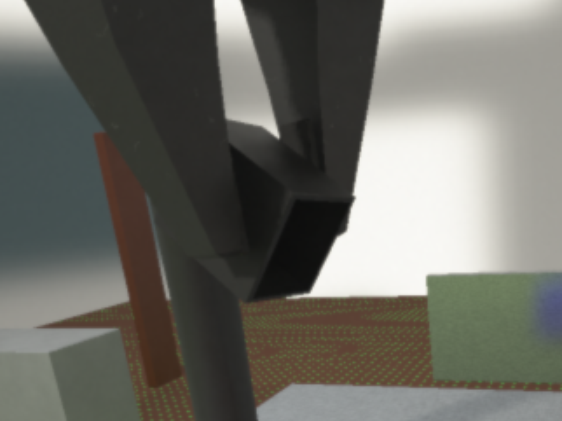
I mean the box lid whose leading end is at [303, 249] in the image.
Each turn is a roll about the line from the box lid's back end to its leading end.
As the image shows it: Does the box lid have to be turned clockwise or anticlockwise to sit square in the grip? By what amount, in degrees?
anticlockwise, 7°
